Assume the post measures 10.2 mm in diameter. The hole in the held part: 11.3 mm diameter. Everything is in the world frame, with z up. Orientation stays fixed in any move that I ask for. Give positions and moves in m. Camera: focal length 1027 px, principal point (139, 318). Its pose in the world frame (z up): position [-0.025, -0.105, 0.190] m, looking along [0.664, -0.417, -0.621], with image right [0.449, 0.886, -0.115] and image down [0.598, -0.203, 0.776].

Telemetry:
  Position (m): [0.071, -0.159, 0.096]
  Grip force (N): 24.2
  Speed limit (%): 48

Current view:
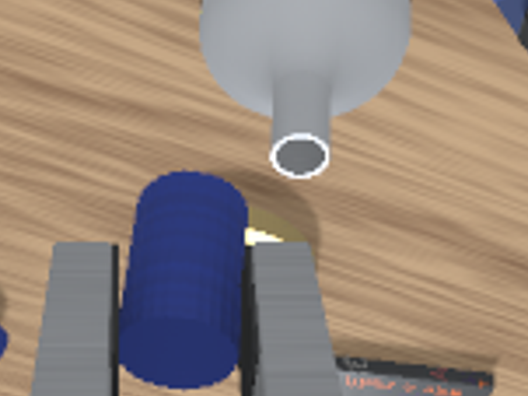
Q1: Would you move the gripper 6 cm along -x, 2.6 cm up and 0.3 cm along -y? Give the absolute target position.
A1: [0.011, -0.162, 0.122]
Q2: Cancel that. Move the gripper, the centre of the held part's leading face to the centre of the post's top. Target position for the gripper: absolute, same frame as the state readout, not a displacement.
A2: [0.085, -0.147, 0.074]
